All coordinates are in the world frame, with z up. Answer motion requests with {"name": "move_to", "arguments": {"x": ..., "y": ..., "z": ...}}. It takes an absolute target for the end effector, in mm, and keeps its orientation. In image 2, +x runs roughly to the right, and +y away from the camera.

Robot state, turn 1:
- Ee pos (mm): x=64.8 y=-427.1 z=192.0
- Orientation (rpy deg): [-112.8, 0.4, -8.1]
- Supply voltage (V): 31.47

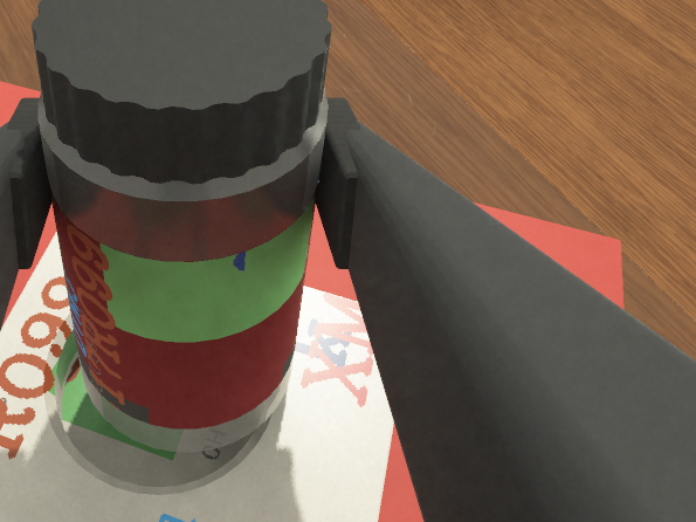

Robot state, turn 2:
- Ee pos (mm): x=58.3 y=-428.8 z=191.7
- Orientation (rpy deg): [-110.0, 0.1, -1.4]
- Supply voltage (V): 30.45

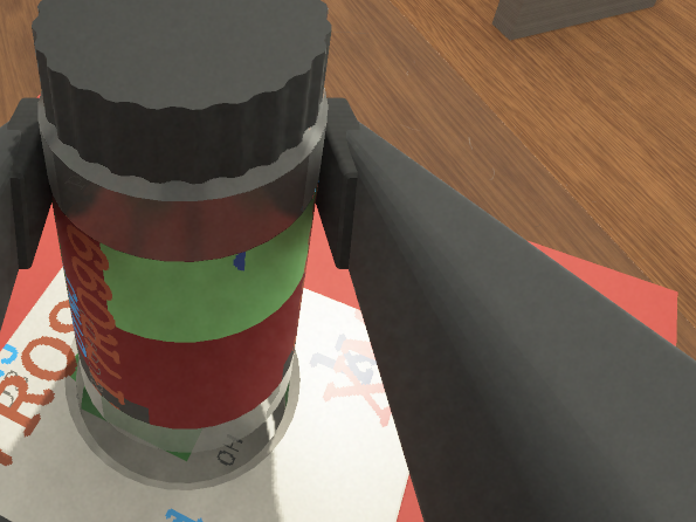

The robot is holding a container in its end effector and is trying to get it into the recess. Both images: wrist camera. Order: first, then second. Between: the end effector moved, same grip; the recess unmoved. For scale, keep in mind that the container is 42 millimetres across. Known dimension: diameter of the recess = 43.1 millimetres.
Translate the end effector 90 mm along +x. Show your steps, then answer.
Now at x=58.3 y=-428.8 z=191.7
Move by x=90.0 y=0.0 z=0.0
x: 58.3 + 90.0 = 148.3
y: -428.8 + 0.0 = -428.8
z: 191.7 + 0.0 = 191.7
So: {"name": "move_to", "arguments": {"x": 148.3, "y": -428.8, "z": 191.7}}
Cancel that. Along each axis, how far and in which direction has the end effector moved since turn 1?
x=-6.5 y=-1.7 z=-0.3
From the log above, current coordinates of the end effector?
x=58.3 y=-428.8 z=191.7
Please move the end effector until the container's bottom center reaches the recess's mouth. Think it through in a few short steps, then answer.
Now at x=58.3 y=-428.8 z=191.7
Move by x=-0.8 y=-1.6 z=-2.4
x: 58.3 - 0.8 = 57.5
y: -428.8 - 1.6 = -430.4
z: 191.7 - 2.4 = 189.3
So: {"name": "move_to", "arguments": {"x": 57.5, "y": -430.4, "z": 189.3}}
